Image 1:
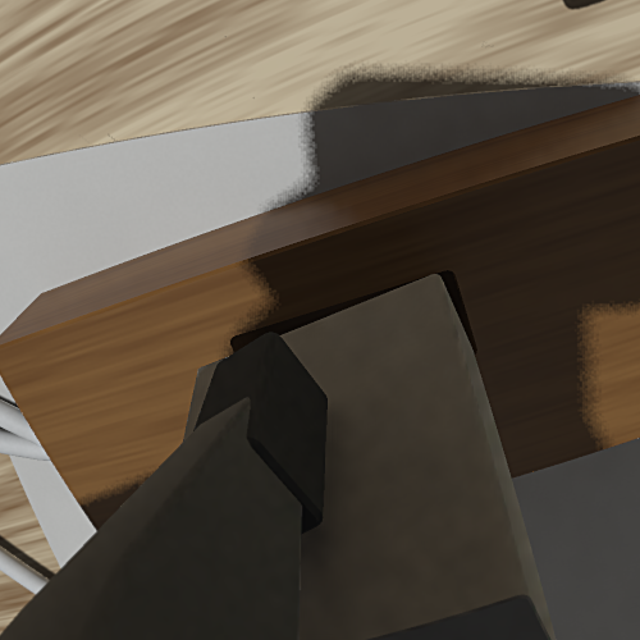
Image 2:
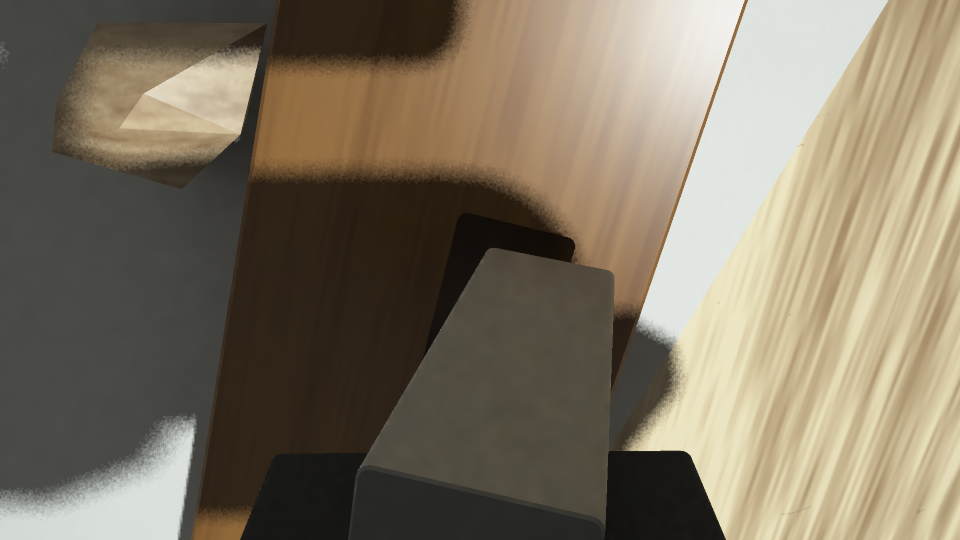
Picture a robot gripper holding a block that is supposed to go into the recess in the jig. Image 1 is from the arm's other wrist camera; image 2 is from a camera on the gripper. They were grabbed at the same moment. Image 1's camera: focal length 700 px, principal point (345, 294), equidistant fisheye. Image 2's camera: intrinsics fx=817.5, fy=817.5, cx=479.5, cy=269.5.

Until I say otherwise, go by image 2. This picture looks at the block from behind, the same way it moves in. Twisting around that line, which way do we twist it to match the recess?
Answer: Clockwise.
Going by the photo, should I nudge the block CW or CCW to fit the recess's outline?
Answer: Nudge it 5° CW.
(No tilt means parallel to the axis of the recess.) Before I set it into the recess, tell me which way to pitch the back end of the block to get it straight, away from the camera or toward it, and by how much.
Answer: Away from the camera by 3°
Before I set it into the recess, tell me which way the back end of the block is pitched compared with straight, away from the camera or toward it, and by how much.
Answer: Toward the camera by 3°
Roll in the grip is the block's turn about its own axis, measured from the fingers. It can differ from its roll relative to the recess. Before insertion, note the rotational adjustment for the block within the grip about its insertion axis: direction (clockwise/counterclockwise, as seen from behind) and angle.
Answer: Counterclockwise, 9°
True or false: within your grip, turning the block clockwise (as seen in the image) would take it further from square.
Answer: True
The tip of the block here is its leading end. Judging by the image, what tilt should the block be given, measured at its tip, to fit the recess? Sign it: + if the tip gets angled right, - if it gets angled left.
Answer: -9°
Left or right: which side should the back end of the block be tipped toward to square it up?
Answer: Right
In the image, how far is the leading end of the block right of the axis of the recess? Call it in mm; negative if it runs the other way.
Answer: +4.9
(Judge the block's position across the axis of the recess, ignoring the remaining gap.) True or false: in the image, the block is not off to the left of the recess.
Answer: True
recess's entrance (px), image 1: (353, 347)
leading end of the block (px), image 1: (334, 362)
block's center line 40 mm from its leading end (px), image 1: (345, 620)
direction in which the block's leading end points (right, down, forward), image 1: [-0.04, -0.53, 0.85]
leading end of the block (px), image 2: (524, 399)
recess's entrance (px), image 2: (483, 351)
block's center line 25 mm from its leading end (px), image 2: (491, 523)
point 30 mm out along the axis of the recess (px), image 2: (481, 482)
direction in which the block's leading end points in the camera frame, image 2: [0.17, -0.29, 0.94]
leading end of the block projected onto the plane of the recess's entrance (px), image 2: (520, 353)
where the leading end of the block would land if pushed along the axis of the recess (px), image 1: (337, 322)
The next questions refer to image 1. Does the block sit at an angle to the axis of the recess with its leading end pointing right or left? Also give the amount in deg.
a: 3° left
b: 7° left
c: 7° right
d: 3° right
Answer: a
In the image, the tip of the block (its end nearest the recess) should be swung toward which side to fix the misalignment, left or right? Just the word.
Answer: right
